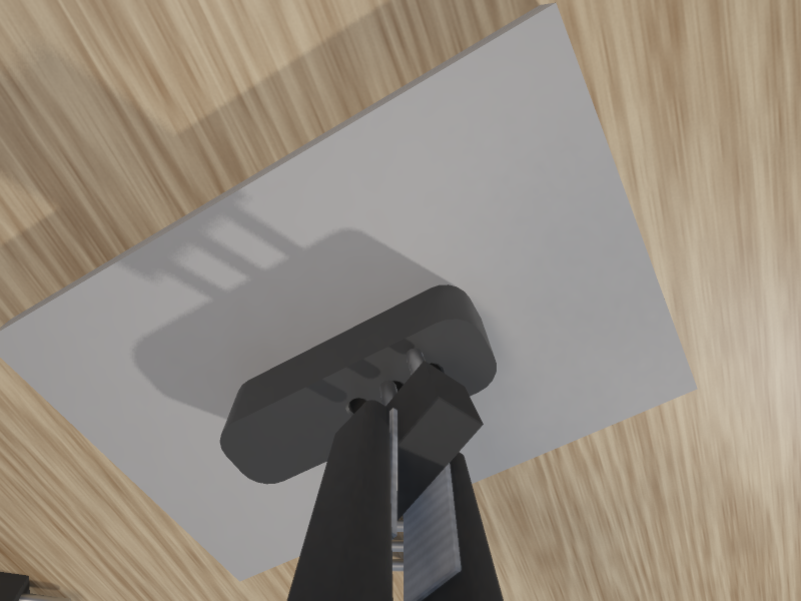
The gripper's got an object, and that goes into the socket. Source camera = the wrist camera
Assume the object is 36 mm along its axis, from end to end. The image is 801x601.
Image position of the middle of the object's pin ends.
x=387, y=387
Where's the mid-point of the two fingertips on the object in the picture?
x=400, y=443
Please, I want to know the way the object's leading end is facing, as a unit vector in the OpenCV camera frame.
[-0.15, -0.37, 0.92]
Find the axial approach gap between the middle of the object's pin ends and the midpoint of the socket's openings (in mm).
3.6
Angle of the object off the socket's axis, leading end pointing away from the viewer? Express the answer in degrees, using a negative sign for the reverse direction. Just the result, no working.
+5
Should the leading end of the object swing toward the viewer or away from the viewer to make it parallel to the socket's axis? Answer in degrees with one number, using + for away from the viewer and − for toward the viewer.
-5
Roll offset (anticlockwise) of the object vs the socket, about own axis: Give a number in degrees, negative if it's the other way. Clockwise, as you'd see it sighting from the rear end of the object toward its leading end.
+23
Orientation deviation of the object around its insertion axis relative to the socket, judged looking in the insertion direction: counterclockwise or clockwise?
counterclockwise
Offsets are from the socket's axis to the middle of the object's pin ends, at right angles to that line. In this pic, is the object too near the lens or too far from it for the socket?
Too near
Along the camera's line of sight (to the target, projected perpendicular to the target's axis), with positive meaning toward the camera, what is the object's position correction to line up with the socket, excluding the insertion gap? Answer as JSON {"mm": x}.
{"mm": -3.8}
